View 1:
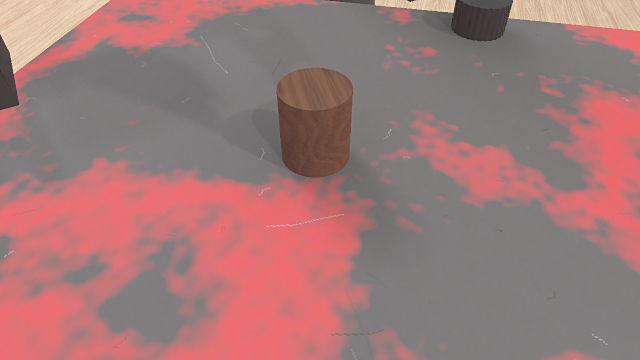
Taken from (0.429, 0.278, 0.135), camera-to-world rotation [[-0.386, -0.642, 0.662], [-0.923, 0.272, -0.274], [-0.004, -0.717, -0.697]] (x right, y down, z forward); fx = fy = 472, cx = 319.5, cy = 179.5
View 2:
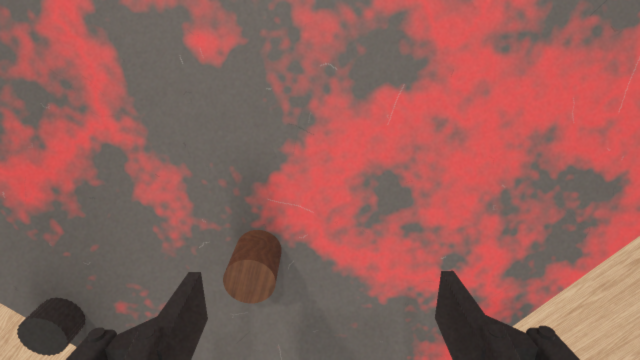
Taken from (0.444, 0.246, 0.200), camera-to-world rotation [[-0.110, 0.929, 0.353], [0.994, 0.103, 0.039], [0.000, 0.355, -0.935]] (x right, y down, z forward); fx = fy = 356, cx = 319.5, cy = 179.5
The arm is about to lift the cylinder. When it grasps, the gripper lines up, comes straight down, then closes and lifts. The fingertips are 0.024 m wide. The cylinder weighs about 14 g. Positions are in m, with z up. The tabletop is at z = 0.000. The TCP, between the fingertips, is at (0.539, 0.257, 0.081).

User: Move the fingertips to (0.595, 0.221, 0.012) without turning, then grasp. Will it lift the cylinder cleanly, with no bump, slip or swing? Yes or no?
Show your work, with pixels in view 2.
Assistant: Open fingertips: (181, 290) and (329, 289)
Their height above the table: 0.012 m
Way in: clear.
The fingers overlap it by 0.022 m from their tips.
They only catch its edge, so the first finger pushes it aside.
Answer: No
